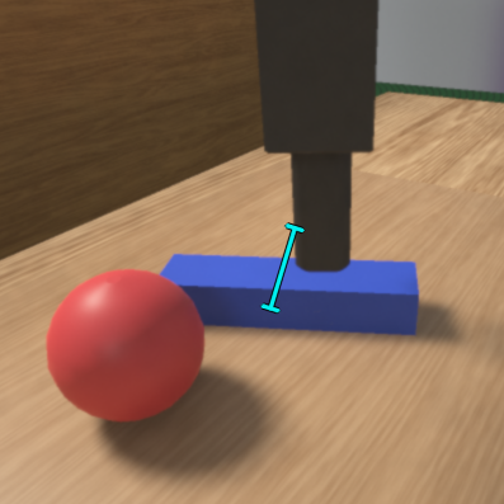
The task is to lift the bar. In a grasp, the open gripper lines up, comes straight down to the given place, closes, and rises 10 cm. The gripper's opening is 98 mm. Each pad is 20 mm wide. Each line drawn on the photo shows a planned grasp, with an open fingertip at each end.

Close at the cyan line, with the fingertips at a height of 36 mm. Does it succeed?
No
